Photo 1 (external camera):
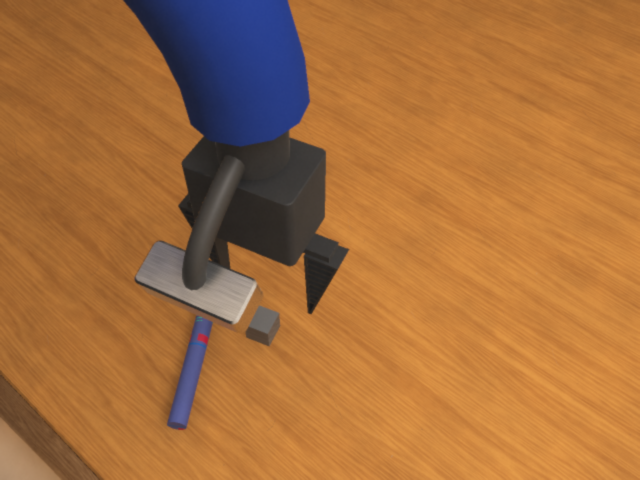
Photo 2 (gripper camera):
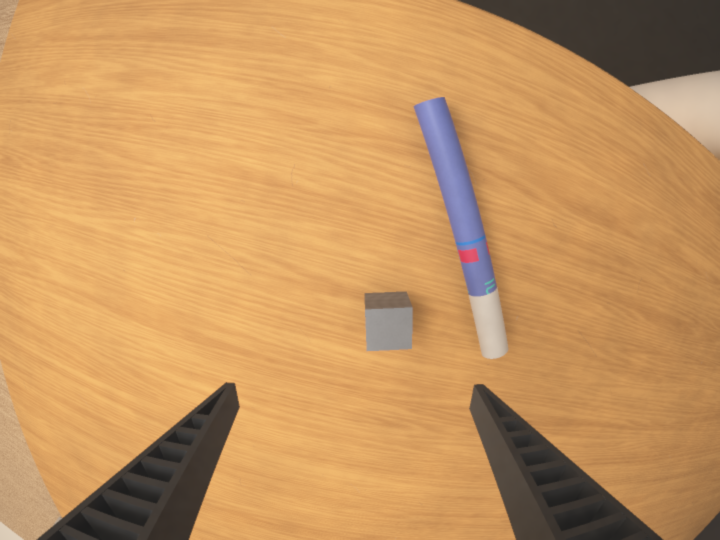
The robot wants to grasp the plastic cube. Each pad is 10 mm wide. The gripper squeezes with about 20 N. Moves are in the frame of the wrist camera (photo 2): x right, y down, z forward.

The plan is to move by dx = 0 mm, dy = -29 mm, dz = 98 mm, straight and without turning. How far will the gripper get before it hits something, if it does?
About 93 mm

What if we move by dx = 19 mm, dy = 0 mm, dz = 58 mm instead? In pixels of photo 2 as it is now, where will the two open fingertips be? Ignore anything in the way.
[318, 354] and [473, 352]

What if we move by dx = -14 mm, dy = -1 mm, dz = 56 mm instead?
[247, 351] and [404, 354]

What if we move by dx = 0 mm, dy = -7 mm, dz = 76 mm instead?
[285, 333] and [427, 333]

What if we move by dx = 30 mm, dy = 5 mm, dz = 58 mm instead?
[342, 366] and [493, 362]

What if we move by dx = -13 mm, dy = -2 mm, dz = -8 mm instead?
[189, 394] and [435, 403]

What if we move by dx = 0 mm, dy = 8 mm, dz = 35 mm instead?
[266, 384] and [445, 385]

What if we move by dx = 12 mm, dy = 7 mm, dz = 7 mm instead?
[279, 410] and [495, 406]

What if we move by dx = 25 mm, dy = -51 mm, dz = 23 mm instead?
[323, 235] and [518, 238]
